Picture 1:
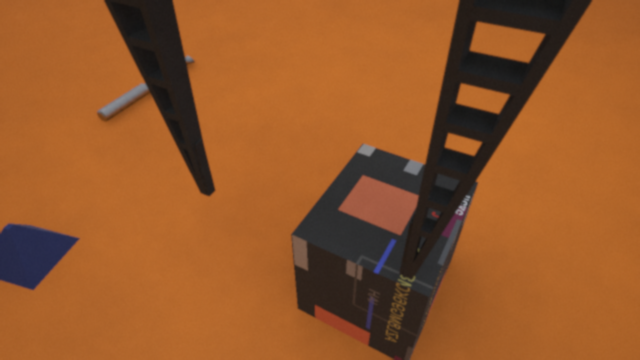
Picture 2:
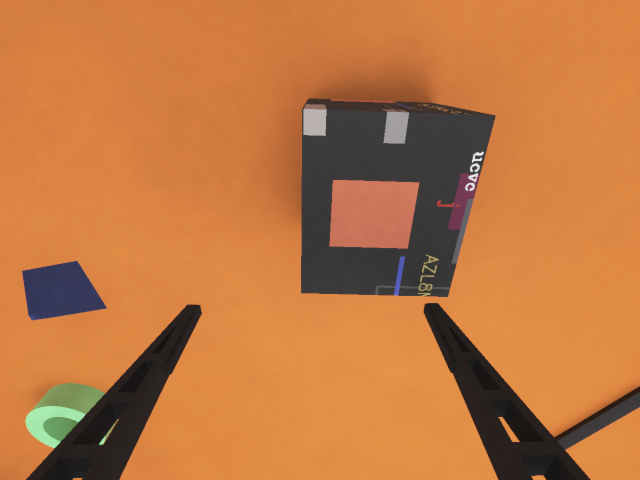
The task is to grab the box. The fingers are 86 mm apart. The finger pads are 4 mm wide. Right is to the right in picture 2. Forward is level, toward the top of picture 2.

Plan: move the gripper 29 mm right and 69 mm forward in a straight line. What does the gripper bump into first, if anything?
Nothing
